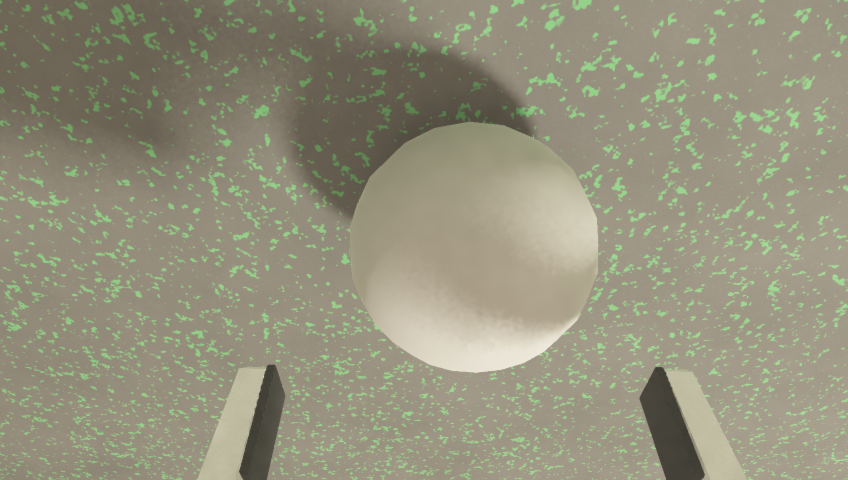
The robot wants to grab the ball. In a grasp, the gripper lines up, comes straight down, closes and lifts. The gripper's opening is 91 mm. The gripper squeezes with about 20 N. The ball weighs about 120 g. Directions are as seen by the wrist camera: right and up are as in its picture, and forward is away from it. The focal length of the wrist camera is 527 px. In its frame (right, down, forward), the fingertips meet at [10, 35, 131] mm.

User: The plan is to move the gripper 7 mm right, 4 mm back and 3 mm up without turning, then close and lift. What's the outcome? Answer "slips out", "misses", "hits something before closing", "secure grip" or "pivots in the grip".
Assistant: misses
